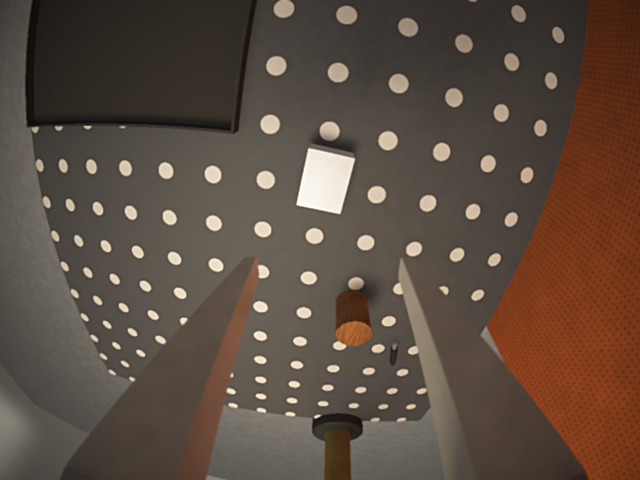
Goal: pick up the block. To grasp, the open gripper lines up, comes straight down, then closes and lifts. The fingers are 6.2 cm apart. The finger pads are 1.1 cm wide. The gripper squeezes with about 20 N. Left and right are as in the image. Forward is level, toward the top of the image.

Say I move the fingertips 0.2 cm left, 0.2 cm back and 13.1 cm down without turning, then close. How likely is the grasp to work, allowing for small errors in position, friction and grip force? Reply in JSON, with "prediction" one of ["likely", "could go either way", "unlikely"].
{"prediction": "likely"}

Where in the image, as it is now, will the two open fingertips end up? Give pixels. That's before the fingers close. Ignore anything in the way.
(288, 179) and (363, 179)

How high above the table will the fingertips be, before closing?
1.2 cm

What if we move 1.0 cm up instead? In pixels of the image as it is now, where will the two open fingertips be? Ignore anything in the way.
(253, 278) and (403, 279)

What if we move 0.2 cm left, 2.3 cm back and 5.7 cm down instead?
(277, 245) and (374, 246)
